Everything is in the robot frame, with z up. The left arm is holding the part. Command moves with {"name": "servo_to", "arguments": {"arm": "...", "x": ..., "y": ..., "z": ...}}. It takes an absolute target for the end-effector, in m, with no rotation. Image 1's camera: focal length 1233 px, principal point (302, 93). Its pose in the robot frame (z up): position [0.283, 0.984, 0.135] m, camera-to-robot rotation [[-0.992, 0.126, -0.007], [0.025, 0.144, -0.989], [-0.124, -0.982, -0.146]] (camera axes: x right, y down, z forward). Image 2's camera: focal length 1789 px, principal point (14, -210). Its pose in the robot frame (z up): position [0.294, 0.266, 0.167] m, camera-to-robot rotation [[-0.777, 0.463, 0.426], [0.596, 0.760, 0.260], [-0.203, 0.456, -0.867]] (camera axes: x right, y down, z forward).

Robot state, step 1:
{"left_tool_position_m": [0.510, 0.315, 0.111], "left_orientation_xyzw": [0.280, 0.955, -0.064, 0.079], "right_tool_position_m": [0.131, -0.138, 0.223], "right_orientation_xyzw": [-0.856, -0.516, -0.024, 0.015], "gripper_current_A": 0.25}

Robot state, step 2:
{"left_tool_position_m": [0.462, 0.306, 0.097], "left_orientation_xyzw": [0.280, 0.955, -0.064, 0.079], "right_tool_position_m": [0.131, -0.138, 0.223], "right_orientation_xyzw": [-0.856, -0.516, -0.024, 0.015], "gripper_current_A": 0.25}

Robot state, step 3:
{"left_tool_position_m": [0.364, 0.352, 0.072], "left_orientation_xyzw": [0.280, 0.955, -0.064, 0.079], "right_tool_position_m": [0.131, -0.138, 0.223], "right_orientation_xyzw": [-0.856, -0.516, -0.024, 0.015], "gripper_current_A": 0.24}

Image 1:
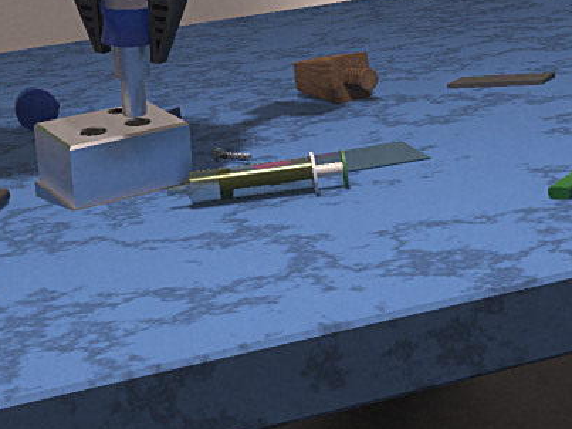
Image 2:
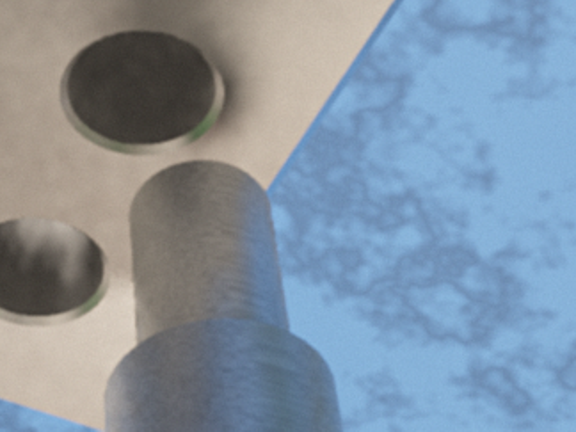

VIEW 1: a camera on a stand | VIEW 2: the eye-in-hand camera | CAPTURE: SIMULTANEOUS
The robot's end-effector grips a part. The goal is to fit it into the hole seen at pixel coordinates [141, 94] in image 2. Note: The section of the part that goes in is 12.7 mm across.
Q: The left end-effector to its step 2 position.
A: {"name": "servo_to", "arguments": {"arm": "left", "x": 0.462, "y": 0.306, "z": 0.097}}
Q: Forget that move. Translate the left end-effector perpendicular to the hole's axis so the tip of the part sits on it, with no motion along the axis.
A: {"name": "servo_to", "arguments": {"arm": "left", "x": 0.364, "y": 0.343, "z": 0.073}}
